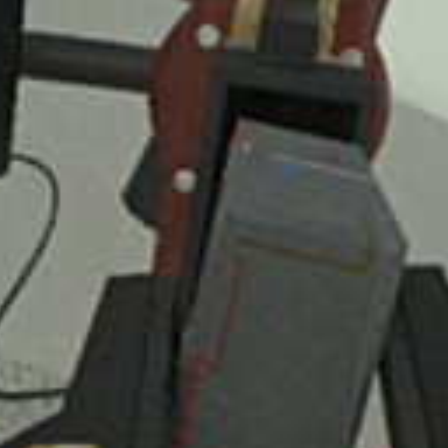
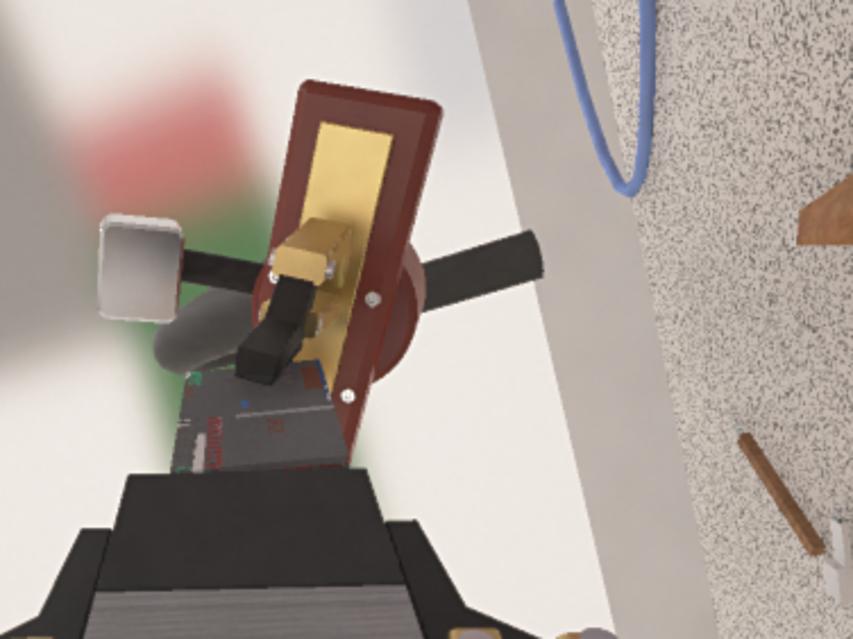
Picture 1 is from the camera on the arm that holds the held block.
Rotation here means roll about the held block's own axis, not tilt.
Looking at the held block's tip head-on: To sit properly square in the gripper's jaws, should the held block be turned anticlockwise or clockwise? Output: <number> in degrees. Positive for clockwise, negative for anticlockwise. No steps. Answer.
15.6

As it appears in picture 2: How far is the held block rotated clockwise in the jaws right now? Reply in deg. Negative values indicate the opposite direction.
-15.6

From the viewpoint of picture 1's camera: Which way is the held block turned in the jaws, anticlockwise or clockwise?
clockwise
